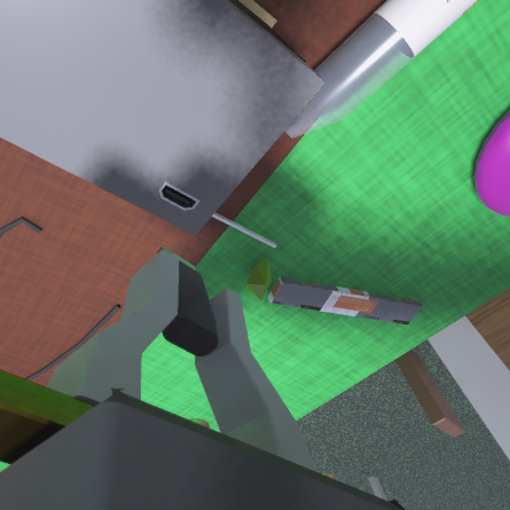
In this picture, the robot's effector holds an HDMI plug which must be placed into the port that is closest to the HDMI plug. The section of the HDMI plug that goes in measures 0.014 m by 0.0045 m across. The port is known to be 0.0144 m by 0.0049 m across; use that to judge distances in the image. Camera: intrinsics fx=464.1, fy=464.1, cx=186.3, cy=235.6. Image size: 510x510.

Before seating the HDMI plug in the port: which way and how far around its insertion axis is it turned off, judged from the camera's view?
clockwise 4.6°
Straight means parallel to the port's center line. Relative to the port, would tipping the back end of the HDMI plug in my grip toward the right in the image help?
No
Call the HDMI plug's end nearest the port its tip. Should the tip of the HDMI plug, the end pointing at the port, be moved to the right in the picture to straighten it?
Yes
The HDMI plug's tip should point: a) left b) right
b
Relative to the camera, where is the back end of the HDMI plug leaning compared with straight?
Toward the camera
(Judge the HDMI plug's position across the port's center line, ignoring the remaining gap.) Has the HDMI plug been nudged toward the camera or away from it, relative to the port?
Away from it
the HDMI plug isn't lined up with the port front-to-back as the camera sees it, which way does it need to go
forward, toward the camera
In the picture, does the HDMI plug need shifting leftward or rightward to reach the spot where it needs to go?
It needs shifting rightward.
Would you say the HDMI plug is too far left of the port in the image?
Yes
